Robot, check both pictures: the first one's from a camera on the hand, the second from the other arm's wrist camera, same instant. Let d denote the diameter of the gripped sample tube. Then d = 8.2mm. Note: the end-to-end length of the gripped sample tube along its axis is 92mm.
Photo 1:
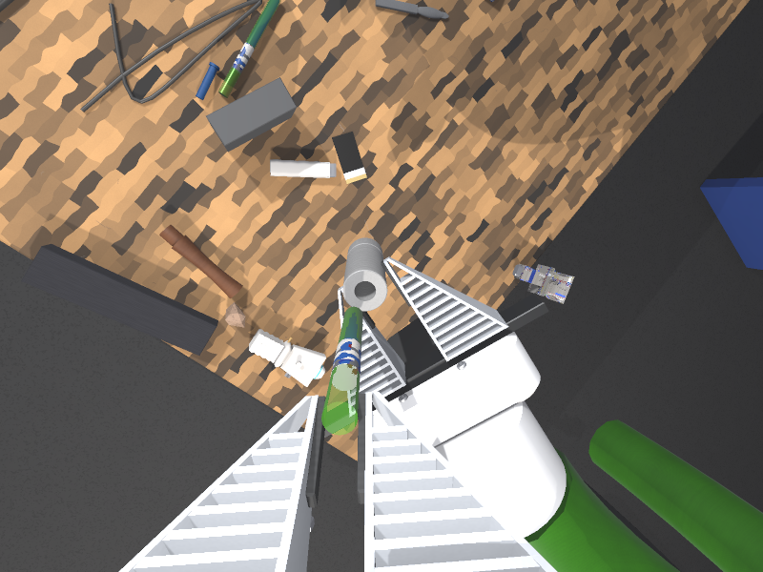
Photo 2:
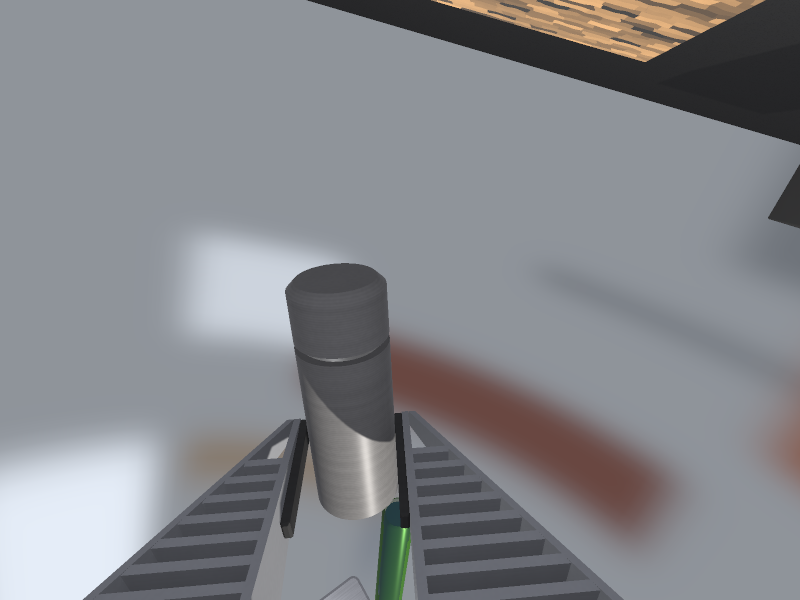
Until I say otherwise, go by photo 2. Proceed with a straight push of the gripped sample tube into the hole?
Not yet. Swing the gripped sample tube's tail end 5° right and 10° closer to the camera, pivoting on its tip. Move the gripped sample tube 9.4 mm left and 6.2 mm farther from the camera. Then guide it straight in.
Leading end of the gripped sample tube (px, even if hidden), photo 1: (353, 315)
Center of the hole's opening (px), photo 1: (365, 291)
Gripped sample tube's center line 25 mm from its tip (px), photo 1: (351, 331)
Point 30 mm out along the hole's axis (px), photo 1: (365, 321)
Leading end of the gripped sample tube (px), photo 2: (398, 511)
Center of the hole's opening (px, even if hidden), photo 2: (358, 486)
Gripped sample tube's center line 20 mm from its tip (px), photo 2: (393, 553)
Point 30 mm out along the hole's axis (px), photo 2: (366, 563)
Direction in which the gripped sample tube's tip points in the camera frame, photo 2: [0.08, -0.84, -0.54]
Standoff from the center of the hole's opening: 3.5 mm
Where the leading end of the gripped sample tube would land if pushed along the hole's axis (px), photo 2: (398, 501)
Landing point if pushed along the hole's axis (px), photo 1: (354, 311)
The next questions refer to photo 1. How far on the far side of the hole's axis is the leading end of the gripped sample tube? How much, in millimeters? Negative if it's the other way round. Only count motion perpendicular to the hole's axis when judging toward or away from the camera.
10.3
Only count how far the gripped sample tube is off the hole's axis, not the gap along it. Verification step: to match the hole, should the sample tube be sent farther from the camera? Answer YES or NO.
NO
